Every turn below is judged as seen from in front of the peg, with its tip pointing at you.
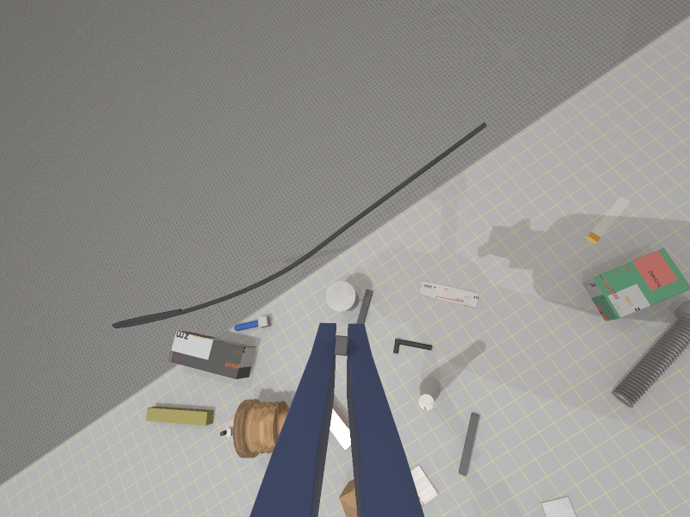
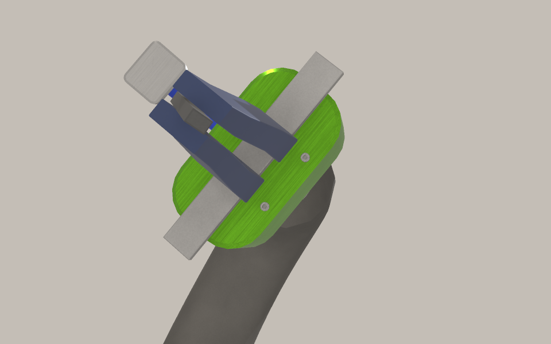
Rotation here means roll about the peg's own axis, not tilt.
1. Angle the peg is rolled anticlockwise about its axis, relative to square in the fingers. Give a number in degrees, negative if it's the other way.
4
